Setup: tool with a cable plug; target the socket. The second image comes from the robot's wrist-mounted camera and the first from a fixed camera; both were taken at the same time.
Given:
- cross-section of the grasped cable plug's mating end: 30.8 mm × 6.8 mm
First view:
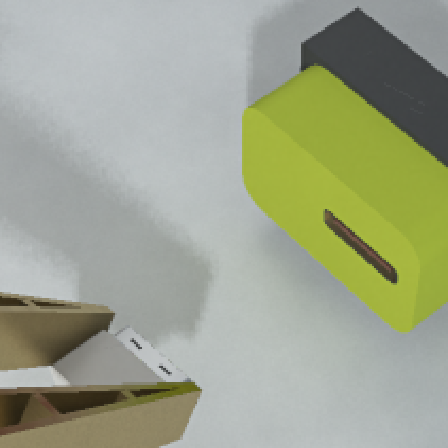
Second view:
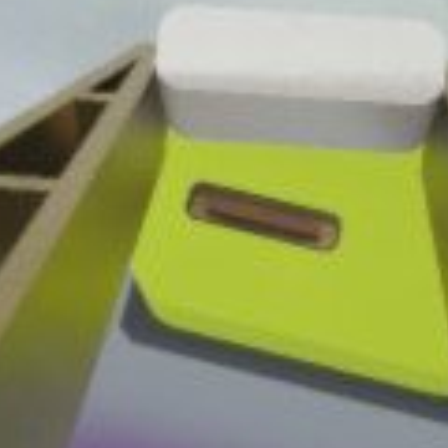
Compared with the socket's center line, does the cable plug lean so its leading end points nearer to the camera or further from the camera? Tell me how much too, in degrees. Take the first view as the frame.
0 degrees

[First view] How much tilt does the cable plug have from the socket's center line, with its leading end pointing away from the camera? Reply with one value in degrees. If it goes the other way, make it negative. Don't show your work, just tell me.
0
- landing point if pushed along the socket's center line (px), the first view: (346, 225)
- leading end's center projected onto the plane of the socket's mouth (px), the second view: (287, 244)

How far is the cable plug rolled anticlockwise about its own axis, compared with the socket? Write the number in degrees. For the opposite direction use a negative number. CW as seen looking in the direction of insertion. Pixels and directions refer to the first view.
10

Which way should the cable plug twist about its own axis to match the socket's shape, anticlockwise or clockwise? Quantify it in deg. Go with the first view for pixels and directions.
clockwise, 10 degrees
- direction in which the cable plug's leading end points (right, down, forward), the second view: [0.01, 0.29, 0.96]
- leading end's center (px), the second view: (295, 124)
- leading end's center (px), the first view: (160, 358)
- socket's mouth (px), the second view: (263, 216)
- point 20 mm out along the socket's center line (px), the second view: (262, 188)
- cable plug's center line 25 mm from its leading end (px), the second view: (300, 57)
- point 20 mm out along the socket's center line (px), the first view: (311, 282)
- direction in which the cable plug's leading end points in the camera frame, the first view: [0.76, -0.51, 0.40]
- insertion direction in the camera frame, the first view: [0.76, -0.51, 0.40]
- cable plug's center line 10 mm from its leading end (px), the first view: (133, 378)
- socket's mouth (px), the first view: (360, 246)
